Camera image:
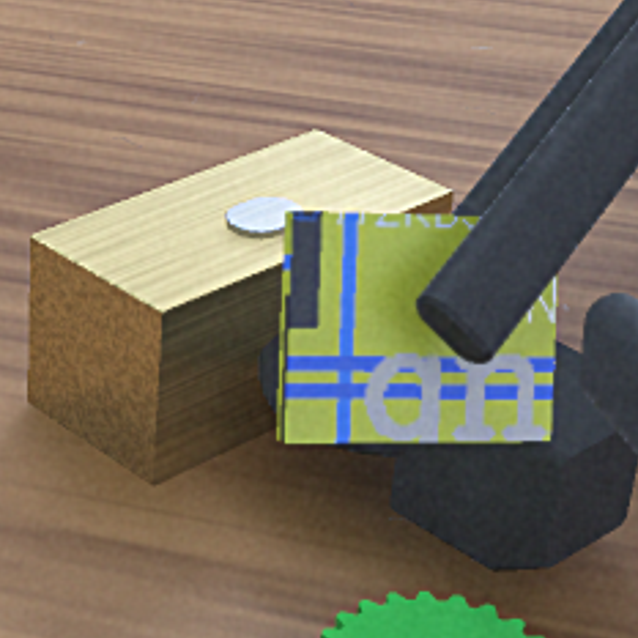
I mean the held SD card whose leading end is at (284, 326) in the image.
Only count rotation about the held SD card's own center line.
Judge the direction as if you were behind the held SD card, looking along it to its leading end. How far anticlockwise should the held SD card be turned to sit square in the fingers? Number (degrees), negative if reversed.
-16

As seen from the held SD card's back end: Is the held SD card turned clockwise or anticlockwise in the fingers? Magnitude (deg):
16° anticlockwise

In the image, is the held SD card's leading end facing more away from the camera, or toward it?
toward
